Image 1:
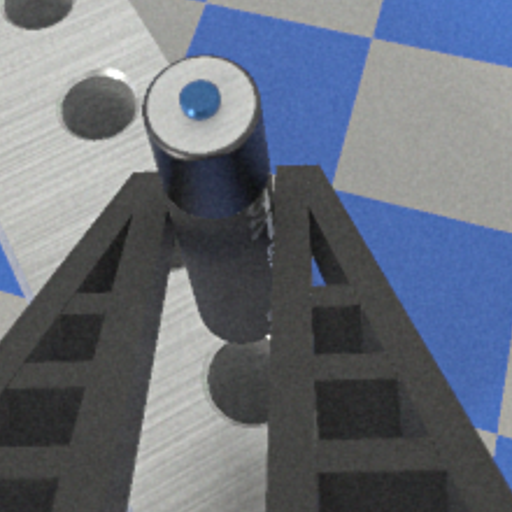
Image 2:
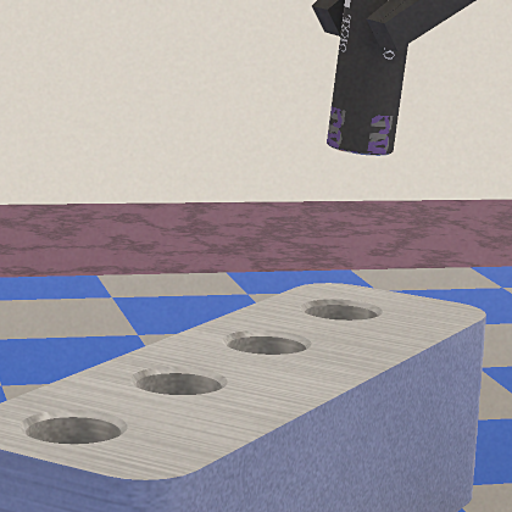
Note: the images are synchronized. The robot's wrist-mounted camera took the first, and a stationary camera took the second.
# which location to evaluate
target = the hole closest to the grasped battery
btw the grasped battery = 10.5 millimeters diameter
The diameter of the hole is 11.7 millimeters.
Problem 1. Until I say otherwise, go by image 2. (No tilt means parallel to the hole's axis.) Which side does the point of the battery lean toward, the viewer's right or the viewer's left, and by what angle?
The viewer's left, 5°
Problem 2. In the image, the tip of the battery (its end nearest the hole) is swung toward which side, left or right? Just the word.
left
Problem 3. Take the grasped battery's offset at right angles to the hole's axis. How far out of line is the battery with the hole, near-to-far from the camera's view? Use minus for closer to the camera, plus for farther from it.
+0.8 mm
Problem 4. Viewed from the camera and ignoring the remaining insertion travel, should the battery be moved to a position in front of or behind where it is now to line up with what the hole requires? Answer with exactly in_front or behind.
in_front
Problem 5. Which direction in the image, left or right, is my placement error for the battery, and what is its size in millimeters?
Right, 1.5 mm
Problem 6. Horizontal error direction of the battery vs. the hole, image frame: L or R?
R
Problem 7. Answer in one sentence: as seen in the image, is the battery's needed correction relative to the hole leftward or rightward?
Its needed correction is leftward.
